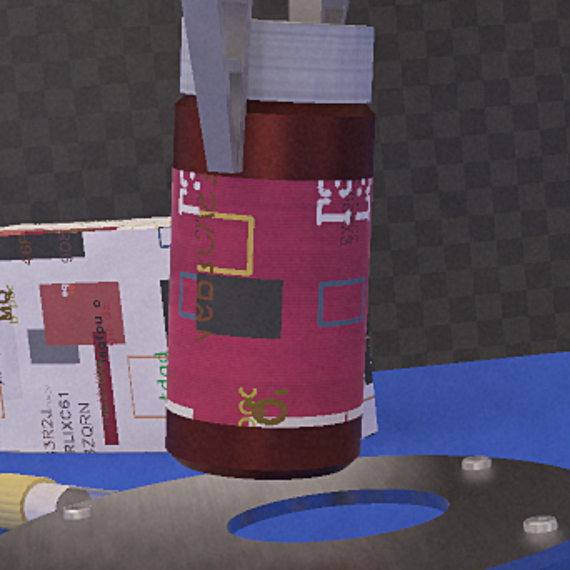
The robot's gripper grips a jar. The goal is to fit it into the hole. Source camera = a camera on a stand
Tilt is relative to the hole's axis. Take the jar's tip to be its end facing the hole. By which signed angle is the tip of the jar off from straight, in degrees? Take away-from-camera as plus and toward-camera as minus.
+2°
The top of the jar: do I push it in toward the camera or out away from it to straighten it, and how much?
Out away from the camera, 2 degrees
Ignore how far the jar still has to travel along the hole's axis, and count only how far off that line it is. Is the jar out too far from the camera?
Yes
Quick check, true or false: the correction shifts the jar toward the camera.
True
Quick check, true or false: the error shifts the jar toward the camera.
False
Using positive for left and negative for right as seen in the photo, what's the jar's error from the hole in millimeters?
+11.5 mm
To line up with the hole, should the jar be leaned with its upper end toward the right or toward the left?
Its upper end should be leaned toward the left.
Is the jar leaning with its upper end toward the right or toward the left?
Its upper end is leaning toward the right.
